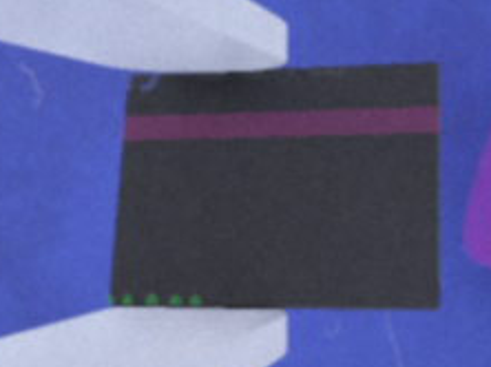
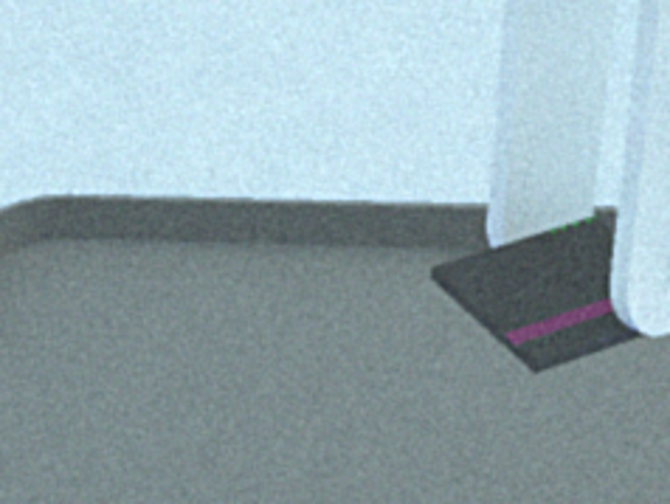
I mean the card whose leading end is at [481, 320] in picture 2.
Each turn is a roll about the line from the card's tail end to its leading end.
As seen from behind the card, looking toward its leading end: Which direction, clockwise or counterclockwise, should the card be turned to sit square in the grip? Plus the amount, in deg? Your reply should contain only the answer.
15.6° clockwise
